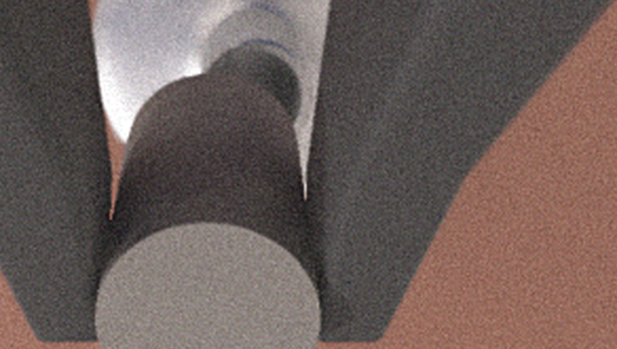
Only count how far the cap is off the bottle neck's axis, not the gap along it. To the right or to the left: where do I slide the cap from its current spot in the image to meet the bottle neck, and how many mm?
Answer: To the right, 4.1 mm
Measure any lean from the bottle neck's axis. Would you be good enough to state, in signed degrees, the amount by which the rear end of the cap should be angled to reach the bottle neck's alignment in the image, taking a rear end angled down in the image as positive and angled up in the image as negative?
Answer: -8°
